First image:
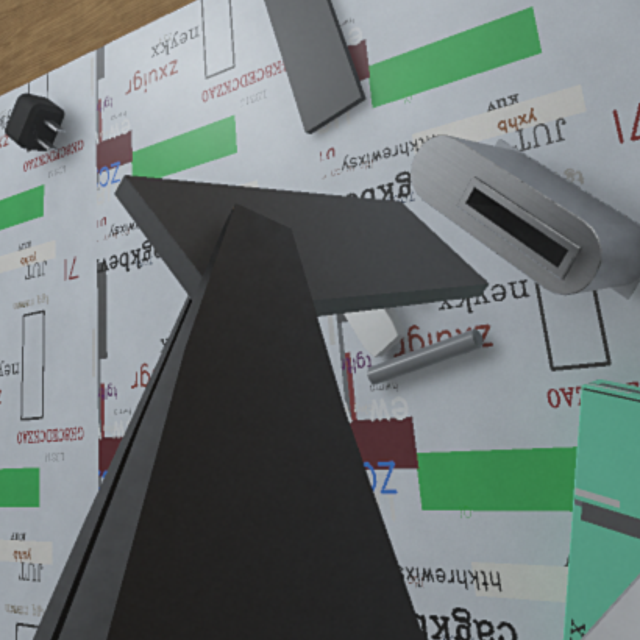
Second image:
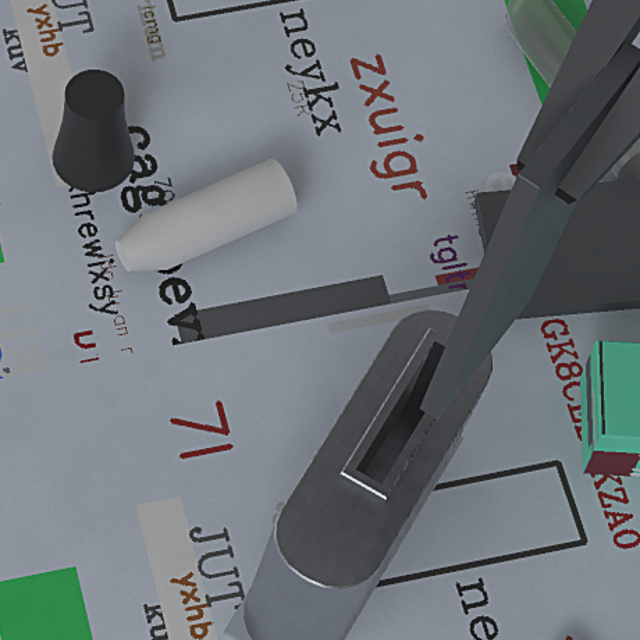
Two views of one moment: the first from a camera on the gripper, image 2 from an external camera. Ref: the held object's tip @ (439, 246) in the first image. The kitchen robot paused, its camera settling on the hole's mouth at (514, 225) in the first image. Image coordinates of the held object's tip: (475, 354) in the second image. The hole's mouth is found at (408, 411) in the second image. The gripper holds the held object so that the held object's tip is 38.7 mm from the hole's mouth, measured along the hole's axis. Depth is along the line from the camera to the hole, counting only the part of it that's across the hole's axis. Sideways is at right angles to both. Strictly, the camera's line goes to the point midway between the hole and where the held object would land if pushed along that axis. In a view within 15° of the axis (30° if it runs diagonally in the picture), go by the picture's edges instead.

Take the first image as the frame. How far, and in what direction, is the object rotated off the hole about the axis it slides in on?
6.0 degrees clockwise
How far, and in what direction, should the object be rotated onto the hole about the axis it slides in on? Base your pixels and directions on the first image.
6.0 degrees counterclockwise
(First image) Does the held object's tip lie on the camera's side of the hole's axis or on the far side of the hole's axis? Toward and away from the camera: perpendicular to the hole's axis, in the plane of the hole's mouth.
far side
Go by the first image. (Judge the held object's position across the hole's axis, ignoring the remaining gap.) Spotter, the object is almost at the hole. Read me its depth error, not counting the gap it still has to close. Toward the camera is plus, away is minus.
-4 mm
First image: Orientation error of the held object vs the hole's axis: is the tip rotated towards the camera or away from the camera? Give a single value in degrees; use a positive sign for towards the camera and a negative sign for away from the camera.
-1.0
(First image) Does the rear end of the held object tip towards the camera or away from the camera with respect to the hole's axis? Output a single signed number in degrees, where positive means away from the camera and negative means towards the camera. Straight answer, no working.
-1.0
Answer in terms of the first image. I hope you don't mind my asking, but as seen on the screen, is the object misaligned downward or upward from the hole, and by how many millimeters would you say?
Downward, 6 mm
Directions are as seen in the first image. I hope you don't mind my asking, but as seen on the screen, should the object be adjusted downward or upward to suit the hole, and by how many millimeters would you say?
Upward, 6 mm
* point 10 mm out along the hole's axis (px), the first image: (500, 225)
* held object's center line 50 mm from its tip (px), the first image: (325, 246)
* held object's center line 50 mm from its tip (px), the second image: (528, 235)
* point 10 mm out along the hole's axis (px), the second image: (417, 392)
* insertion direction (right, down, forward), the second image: [-0.06, 0.42, 0.91]
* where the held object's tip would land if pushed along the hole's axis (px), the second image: (438, 429)
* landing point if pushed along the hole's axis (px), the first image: (501, 245)
